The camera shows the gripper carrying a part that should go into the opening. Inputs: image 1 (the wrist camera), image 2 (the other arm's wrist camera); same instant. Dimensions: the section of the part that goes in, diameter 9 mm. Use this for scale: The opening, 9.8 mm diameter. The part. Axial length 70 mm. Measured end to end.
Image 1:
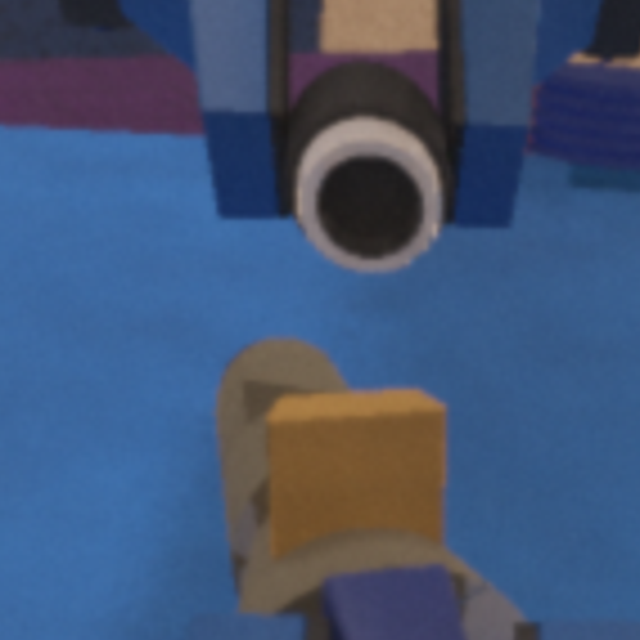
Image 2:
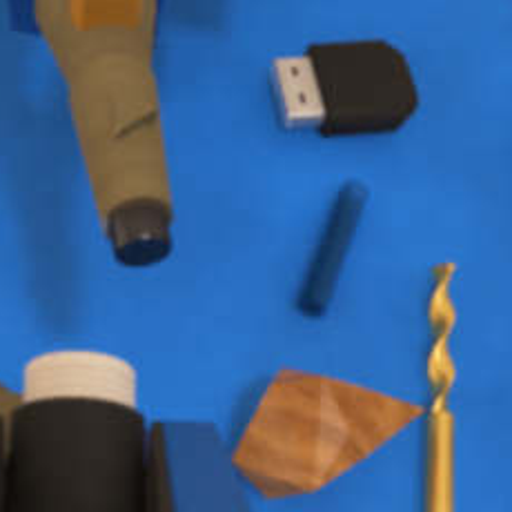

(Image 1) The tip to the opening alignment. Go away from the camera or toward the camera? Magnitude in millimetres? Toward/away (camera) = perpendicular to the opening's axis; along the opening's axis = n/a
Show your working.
Image 1: tip at (273, 385), opening at (370, 207)
Image 2: tip at (143, 253), opening at (80, 370)
Let g be the gap along the axis, d the offset away from image 1's camera, and s the offset to the right in image 1
s ≈ -8.4 mm
In image 1 it looks 15.0 mm out along the axis: 0.31 g + 0.95 d + 0.09 s = 15.0
In image 2 it looks 18.2 mm out along the axis: 0.94 g - 0.35 d - 0.01 s = 18.2
Solving: g = 22.7 mm, d = 9.2 mm
Answer: 9.2 mm toward
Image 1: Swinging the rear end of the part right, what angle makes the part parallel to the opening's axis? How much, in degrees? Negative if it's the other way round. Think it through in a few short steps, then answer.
Tip at (273, 385)
30 mm back along its center line: (336, 566)
If it were straight, that would be at (257, 567)
The difference has a component of 79.6 px right
At about 14.59 px/mm, that's 79.6 / 14.59 = 5.5 mm
Its rear end leans asin(5.5 / 30) = 11° that way, so its tip points left
Answer: -11
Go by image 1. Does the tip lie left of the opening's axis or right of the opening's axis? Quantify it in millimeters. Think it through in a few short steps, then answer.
Tip at (273, 385), opening at (370, 207)
Gap along the axis ≈ 22.7 mm
Pushed straight in, it lands at (281, 289)
Its miss has a component of 86.7 px left
Scale that way ≈ 10.37 px/mm
Offset = 86.7 / 10.37 = 8.4 mm
Answer: 8.4 mm left
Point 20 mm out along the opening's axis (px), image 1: (374, 282)
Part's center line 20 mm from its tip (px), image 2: (121, 141)
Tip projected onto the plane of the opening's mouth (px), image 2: (141, 395)
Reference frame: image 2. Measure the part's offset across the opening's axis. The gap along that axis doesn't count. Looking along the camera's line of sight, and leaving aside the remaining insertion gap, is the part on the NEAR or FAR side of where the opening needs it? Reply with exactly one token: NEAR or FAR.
FAR
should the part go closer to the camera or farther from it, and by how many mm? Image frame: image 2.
closer to the camera, 9.1 mm
